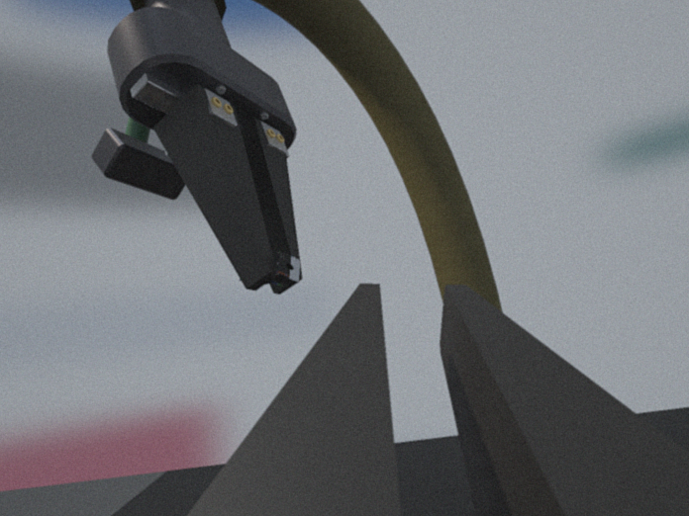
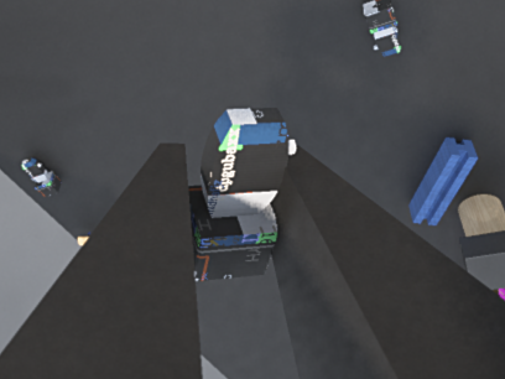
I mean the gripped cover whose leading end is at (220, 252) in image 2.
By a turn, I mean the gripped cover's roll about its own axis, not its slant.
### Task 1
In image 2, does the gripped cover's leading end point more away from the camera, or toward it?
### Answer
away
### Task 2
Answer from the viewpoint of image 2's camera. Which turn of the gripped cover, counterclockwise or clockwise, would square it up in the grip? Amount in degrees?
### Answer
clockwise, 12 degrees
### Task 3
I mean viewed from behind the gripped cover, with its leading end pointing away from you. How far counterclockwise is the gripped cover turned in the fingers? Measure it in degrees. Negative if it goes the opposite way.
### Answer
12
